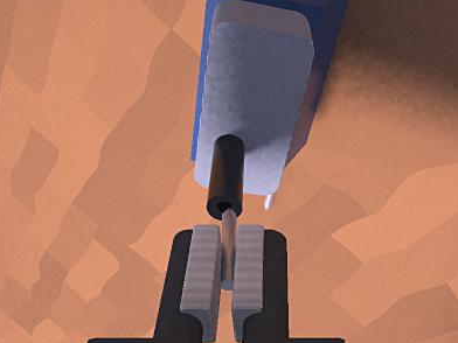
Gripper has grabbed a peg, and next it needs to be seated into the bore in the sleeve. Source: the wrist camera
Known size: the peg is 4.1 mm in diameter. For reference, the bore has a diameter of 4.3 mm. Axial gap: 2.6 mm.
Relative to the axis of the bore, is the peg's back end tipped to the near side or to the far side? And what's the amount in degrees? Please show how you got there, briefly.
Tip at [229, 210]
20 mm back along its center line: [229, 259]
If it were straight, that would be at [225, 262]
The difference has a component of 3.6 px to the near side
At about 2.55 px/mm, that's 3.6 / 2.55 = 1.4 mm
Its back end leans asin(1.4 / 20) = 4° that way, so its tip points to the far side
So: 4° to the near side
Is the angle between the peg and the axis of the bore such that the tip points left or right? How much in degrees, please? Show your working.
Tip at [229, 210]
20 mm back along its center line: [229, 259]
If it were straight, that would be at [225, 262]
The difference has a component of 3.1 px right
At about 3.87 px/mm, that's 3.1 / 3.87 = 0.8 mm
Its back end leans asin(0.8 / 20) = 2° that way, so its tip points left
So: 2° left
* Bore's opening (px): [224, 208]
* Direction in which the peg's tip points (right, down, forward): [-0.07, -0.63, 0.77]
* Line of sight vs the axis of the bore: 42°
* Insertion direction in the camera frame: [-0.03, -0.68, 0.73]
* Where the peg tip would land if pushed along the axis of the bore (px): [229, 204]
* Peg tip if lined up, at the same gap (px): [224, 214]
